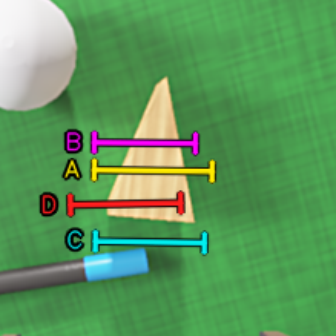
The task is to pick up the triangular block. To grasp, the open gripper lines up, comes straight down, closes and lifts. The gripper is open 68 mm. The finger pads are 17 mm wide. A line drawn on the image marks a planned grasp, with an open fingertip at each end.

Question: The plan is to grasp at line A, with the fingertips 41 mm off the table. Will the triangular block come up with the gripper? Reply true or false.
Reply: true
